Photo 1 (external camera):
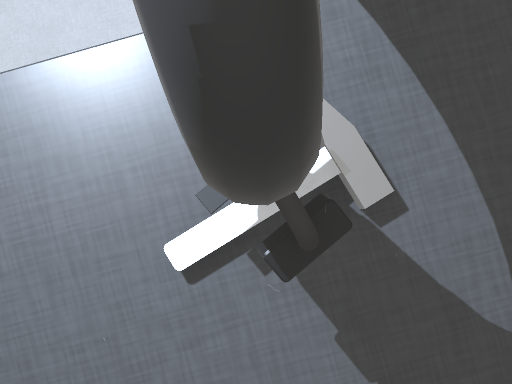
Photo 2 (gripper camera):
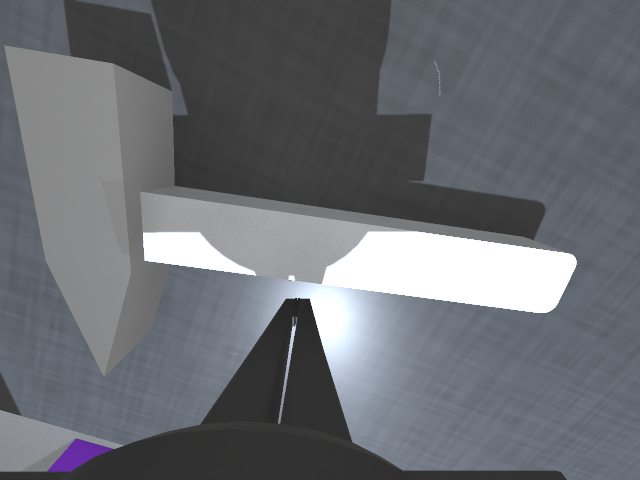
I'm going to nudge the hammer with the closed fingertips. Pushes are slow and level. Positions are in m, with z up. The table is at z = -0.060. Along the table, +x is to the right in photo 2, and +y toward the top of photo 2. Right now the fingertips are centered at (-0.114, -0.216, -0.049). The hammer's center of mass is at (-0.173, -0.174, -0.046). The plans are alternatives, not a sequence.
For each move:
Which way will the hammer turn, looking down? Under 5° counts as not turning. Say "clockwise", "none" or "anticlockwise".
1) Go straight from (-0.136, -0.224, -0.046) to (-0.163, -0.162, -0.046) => anticlockwise
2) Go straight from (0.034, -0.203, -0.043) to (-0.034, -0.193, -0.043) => none
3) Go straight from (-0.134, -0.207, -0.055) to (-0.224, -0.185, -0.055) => clockwise
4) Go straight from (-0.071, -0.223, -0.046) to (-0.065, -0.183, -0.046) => anticlockwise
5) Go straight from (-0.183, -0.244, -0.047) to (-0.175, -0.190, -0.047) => clockwise
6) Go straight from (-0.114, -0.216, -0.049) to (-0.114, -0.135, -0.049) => anticlockwise
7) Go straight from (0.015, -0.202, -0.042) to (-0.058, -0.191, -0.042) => none
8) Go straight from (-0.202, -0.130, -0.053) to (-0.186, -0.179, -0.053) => none
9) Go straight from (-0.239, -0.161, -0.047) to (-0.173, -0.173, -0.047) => none
